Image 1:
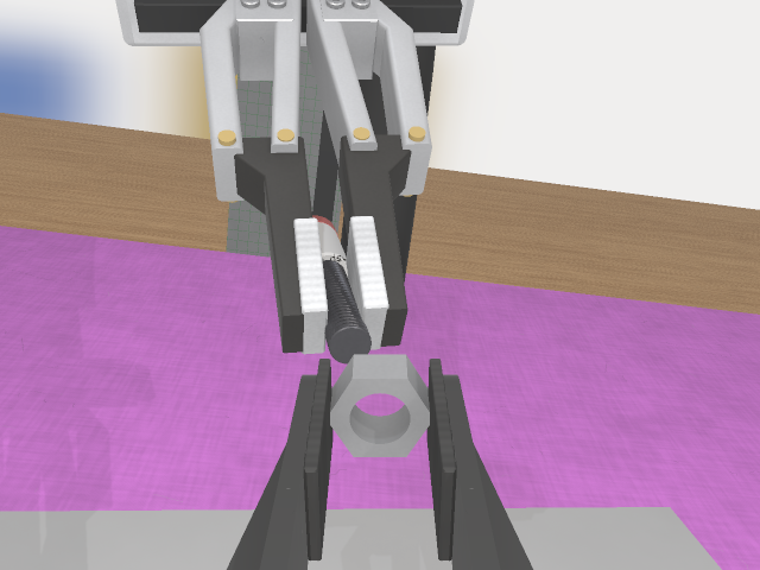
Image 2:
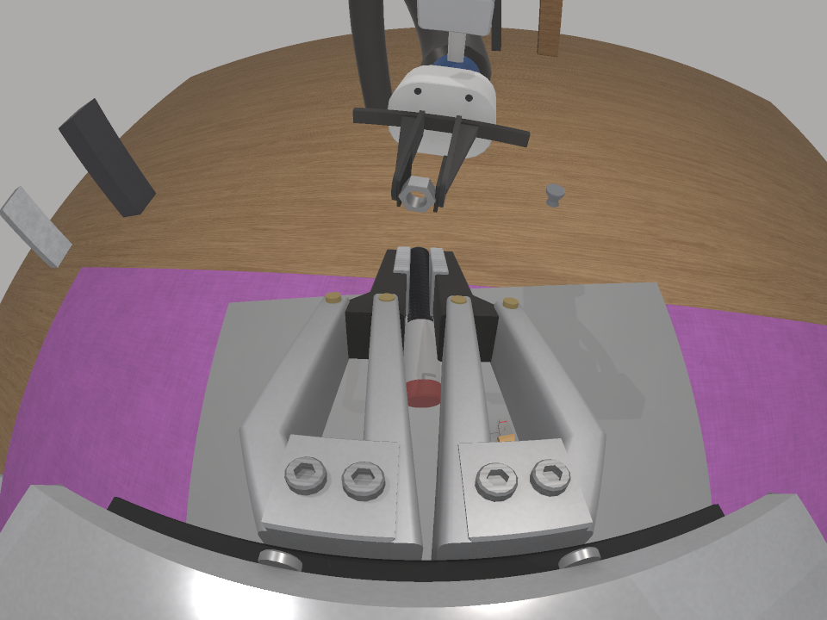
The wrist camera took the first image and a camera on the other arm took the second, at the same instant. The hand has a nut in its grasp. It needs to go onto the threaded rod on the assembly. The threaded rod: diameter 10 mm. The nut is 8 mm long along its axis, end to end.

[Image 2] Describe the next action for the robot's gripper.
Swing the nut's back end 11.5 deg to the left, pivoting on its leading end. Shift the nut 7.3 mm further from the camera. Then slide it straight on.
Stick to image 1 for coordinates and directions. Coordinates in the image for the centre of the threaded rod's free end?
(350, 345)
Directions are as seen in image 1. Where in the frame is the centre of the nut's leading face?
(379, 392)
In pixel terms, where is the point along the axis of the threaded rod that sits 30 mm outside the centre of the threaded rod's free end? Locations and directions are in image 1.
(376, 425)
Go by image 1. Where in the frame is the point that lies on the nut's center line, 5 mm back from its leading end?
(379, 407)
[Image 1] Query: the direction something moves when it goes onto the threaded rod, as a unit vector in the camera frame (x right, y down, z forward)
[-0.20, -0.42, 0.89]
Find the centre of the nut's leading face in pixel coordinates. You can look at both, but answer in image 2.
(416, 199)
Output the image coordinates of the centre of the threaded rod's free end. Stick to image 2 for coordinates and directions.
(418, 253)
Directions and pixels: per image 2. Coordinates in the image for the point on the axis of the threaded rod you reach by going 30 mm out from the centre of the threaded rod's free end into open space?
(416, 211)
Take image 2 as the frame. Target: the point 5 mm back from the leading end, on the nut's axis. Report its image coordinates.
(418, 193)
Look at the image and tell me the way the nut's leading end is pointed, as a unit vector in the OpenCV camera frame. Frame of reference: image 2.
[-0.18, 0.82, -0.55]
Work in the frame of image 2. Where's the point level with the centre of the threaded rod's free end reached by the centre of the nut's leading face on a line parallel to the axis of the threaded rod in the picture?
(417, 242)
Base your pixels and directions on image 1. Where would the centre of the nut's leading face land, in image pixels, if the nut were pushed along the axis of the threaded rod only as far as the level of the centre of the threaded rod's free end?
(352, 316)
